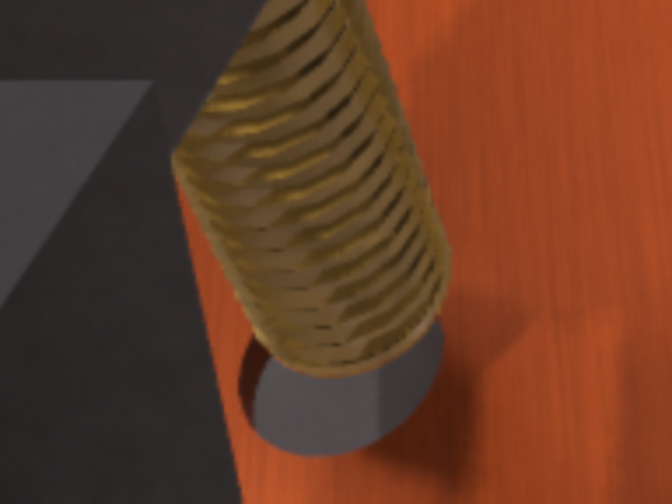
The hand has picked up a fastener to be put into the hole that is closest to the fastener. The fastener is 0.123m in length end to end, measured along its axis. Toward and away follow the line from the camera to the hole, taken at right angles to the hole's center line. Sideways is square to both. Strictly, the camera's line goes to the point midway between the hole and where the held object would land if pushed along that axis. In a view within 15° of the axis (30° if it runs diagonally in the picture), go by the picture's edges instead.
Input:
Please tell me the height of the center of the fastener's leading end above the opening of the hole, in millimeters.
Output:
14 mm

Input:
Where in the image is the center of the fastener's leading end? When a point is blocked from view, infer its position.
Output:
(355, 290)

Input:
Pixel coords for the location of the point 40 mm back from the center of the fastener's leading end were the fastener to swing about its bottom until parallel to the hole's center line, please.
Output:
(254, 50)

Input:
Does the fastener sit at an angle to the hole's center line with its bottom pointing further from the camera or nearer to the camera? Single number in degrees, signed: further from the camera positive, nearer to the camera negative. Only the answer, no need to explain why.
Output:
0

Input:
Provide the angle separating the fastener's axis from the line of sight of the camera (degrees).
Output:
34°

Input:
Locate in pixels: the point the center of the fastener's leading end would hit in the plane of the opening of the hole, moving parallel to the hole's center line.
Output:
(383, 357)

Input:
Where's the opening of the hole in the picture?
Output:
(342, 358)

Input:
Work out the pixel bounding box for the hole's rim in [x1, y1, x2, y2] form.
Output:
[238, 268, 443, 456]
